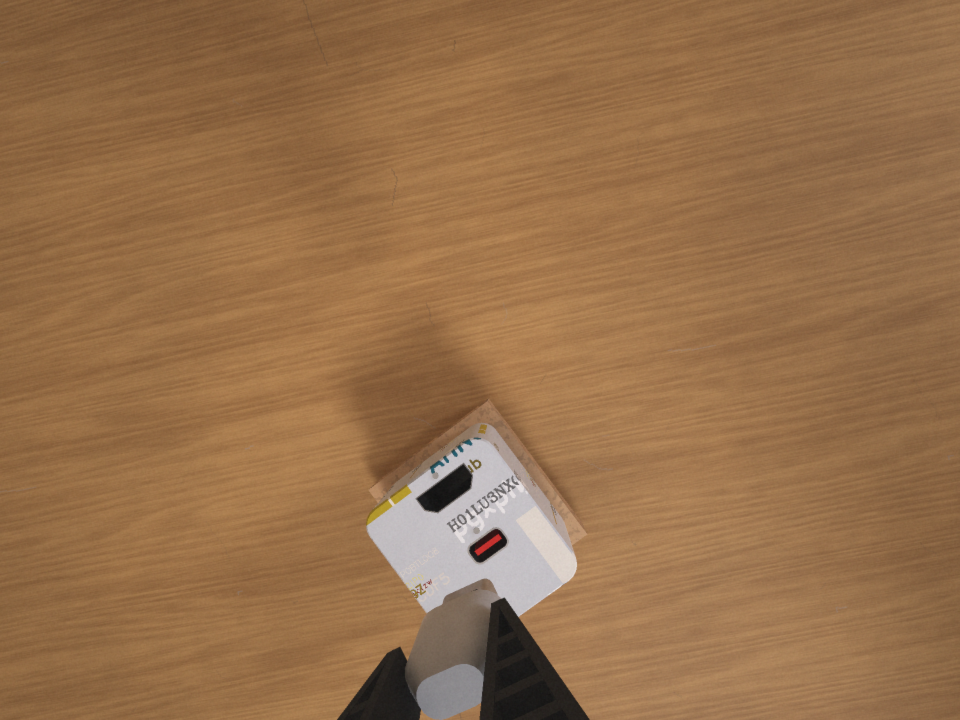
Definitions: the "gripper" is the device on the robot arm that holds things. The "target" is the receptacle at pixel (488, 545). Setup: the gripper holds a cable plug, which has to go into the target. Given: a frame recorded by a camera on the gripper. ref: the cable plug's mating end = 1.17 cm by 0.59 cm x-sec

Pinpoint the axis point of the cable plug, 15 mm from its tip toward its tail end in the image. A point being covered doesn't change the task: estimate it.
(462, 638)

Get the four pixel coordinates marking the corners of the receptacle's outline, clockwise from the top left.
(466, 548), (497, 526), (509, 542), (478, 565)

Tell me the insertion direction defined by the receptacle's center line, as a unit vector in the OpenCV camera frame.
[0.06, -0.02, 1.00]

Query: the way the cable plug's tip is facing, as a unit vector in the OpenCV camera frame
[0.08, -0.02, 1.00]

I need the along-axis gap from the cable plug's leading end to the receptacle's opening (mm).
49.1

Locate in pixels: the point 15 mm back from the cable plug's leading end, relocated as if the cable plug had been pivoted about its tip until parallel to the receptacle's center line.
(464, 638)

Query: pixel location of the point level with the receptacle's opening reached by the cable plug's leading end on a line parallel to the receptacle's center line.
(482, 521)

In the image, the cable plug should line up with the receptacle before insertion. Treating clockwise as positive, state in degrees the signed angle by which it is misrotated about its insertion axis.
+11°

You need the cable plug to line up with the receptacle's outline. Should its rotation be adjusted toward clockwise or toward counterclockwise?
It should be adjusted toward counterclockwise.

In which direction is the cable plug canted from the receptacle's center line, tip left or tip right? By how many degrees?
2 deg right

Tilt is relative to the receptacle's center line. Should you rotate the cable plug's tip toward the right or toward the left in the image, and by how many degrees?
Toward the left, 2°

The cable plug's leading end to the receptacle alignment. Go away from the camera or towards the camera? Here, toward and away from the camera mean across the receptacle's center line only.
Away

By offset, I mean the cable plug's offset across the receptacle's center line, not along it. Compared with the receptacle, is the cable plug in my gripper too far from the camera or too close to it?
It's too close to the camera.

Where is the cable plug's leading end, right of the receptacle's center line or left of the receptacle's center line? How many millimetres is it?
2.7 mm left

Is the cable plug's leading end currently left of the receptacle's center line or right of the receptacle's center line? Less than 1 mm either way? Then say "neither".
Left
